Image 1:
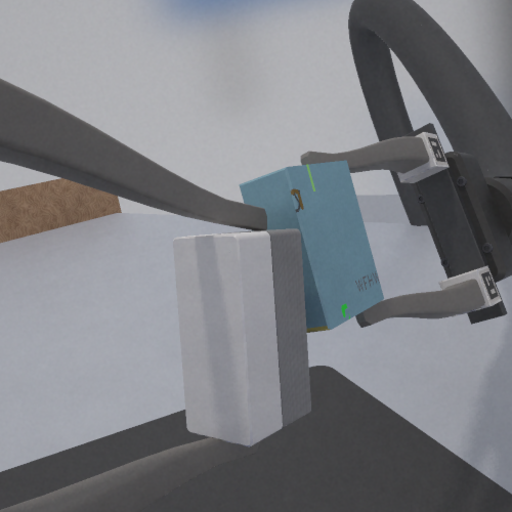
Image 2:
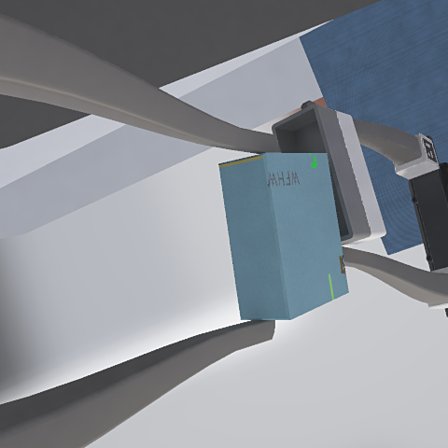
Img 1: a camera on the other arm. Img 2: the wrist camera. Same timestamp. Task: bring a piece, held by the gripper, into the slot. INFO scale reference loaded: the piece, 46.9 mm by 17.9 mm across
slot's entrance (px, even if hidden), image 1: [273, 319]
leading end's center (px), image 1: [282, 255]
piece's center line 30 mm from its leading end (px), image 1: [333, 238]
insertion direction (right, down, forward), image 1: [-0.61, 0.09, -0.78]
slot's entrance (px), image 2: [309, 177]
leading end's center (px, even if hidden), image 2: [316, 224]
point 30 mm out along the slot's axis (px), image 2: [258, 172]
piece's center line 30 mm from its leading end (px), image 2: [264, 235]
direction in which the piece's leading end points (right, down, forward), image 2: [0.58, -0.02, 0.82]
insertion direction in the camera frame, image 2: [0.60, 0.07, 0.80]
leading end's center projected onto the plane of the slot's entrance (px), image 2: [324, 224]
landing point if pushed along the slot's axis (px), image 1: [271, 256]

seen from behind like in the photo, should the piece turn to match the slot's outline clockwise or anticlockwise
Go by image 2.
anticlockwise

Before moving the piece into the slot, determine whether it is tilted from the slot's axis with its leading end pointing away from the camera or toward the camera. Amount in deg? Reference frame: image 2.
away, 1.8°

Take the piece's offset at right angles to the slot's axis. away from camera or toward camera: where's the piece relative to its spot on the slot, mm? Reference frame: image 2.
toward camera, 7 mm

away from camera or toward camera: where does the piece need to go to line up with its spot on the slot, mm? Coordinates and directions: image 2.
away from camera, 7 mm

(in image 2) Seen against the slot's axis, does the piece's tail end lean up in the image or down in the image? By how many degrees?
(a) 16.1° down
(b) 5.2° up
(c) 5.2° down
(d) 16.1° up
c

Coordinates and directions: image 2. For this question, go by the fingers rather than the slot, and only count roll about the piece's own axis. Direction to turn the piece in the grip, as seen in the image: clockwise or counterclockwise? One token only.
clockwise

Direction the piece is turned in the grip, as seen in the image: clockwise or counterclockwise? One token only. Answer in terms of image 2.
counterclockwise

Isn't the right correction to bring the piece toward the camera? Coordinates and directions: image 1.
No
